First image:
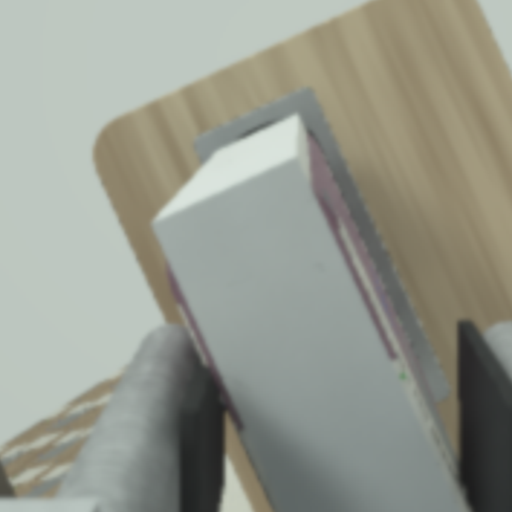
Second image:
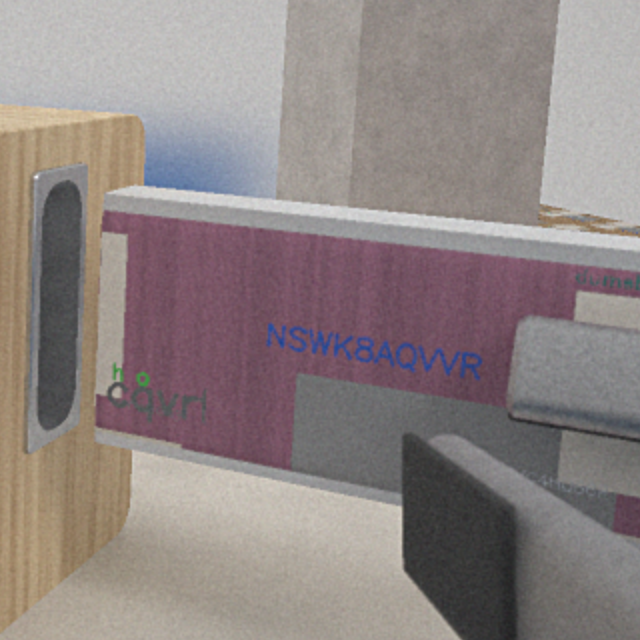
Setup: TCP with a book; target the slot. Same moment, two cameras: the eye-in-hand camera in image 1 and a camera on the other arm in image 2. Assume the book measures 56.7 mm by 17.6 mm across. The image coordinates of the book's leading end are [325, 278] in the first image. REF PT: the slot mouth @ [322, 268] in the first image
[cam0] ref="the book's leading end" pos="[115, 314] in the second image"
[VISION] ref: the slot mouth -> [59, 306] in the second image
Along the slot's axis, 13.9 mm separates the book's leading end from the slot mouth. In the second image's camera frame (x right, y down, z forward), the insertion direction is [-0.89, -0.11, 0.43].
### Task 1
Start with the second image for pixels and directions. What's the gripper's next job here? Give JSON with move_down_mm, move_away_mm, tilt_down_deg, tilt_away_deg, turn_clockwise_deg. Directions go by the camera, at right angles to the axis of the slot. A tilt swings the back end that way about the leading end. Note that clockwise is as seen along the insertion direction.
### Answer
{"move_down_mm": 0.1, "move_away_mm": -0.3, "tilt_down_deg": 0, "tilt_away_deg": 0, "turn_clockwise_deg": 0}

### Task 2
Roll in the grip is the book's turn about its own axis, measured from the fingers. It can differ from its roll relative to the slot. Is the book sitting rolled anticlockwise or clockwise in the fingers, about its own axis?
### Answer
anticlockwise
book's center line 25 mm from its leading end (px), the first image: [328, 303]
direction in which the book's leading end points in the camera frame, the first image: [0.00, 0.00, 1.00]
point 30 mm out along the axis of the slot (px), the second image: [180, 325]
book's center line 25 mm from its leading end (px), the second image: [219, 331]
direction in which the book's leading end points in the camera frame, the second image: [-0.89, -0.11, 0.43]
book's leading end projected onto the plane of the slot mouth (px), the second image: [60, 306]
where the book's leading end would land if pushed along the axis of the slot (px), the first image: [323, 267]

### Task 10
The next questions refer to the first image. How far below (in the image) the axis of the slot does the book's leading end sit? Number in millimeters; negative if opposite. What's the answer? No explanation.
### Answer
-0.1
